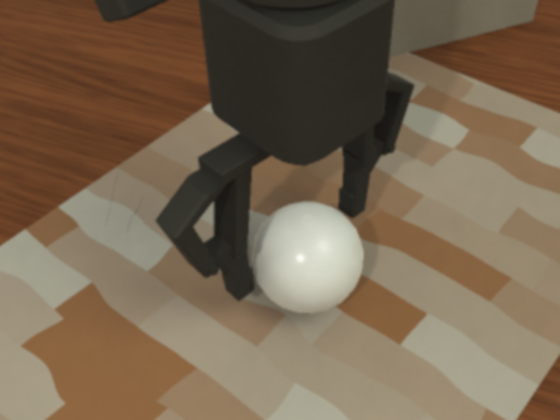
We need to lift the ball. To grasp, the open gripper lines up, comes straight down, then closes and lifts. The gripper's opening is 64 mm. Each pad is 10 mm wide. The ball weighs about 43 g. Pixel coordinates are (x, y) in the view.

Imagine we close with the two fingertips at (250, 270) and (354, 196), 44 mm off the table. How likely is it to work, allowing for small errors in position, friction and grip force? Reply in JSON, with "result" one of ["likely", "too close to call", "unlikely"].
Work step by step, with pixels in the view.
Way in: clear.
The fingers overlap it by 8 mm from their tips.
They meet a corner or a slope.
That's too steep for friction to hold.
Answer: {"result": "unlikely"}
